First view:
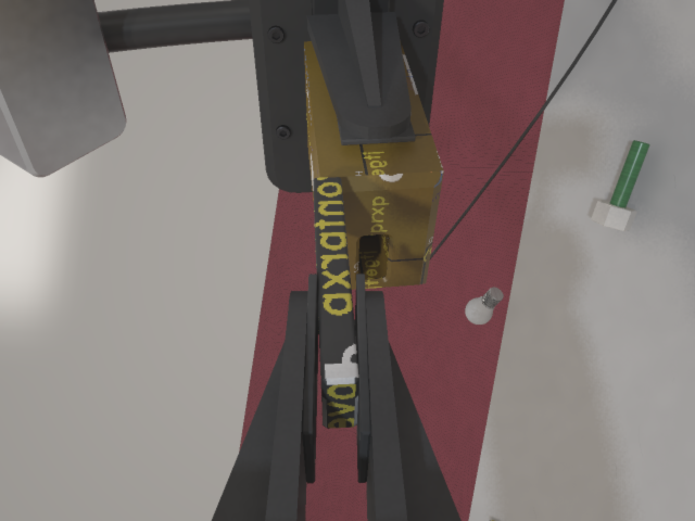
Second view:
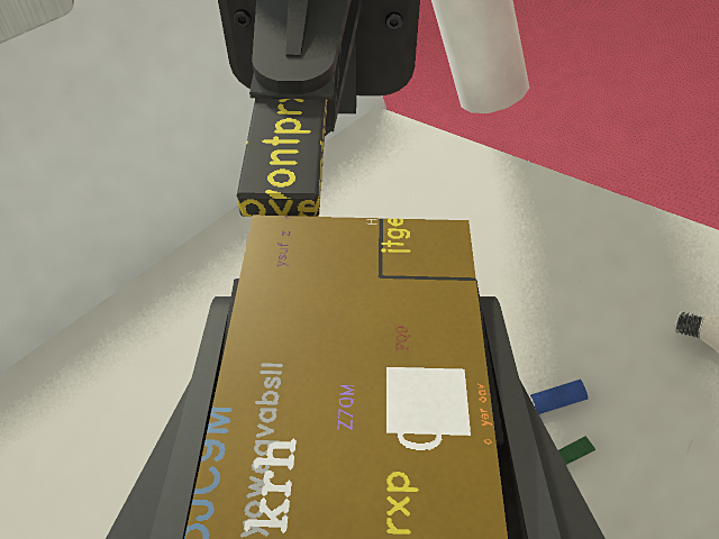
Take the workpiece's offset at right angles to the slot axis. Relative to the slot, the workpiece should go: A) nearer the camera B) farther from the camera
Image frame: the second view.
B

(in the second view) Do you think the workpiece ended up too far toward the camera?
Yes

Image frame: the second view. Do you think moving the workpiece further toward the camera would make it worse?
Yes

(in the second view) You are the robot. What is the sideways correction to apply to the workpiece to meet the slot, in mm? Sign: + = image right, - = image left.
+21.4 mm

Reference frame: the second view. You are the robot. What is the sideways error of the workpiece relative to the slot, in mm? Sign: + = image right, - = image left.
-21.4 mm

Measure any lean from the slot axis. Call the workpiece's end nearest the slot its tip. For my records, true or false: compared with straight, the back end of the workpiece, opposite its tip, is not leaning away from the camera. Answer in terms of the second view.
True

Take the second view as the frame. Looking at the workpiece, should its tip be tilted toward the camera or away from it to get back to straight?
toward
